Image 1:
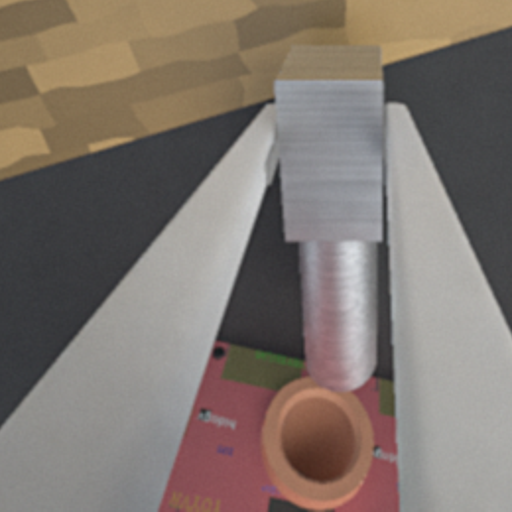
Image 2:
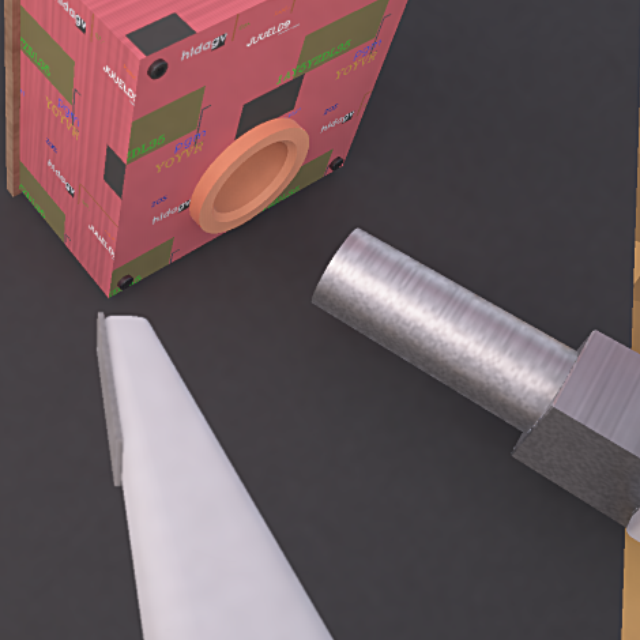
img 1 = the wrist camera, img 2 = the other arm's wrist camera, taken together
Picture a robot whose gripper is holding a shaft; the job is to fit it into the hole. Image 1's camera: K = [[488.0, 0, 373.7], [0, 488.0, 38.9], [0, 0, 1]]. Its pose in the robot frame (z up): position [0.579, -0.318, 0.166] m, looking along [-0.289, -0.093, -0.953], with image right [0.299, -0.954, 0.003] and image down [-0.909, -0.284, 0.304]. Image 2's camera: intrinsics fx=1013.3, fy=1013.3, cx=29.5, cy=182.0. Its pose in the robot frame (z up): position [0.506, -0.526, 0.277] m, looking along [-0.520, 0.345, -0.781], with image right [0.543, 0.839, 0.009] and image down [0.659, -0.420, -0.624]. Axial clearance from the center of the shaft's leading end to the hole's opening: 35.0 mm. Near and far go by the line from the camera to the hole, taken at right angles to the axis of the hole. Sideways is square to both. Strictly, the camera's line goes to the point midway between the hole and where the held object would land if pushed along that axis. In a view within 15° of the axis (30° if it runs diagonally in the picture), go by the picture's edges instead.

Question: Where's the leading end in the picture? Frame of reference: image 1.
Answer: x=341, y=356
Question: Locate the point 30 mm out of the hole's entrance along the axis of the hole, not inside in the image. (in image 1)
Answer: x=341, y=377
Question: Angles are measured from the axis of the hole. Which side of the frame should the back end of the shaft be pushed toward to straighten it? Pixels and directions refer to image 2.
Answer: Left
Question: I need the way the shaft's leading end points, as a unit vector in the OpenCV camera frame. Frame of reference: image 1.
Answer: [0.00, 0.95, 0.32]
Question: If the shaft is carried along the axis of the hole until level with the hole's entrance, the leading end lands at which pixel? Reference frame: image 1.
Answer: x=316, y=421
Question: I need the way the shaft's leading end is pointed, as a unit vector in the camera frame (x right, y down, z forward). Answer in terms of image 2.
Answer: [-0.77, -0.49, 0.41]
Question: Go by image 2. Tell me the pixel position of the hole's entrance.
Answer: x=254, y=182
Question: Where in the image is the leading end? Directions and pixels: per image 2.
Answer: x=335, y=265
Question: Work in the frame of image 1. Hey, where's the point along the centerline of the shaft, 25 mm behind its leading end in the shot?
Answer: x=340, y=304
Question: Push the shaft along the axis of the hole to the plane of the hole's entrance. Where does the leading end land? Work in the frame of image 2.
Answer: x=257, y=187
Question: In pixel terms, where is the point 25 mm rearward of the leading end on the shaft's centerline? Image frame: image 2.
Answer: x=413, y=311
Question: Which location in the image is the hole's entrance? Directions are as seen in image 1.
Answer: x=319, y=432
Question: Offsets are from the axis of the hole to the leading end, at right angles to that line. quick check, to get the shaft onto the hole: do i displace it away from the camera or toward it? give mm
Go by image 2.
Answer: toward the camera, 4.1 mm
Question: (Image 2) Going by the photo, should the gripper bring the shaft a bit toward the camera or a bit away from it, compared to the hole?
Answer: A bit toward the camera, 4.1 mm.
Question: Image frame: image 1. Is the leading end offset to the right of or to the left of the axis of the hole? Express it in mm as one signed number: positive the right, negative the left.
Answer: -2.8
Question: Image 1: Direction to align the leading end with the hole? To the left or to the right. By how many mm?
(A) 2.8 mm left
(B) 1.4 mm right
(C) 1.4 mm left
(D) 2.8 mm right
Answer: D
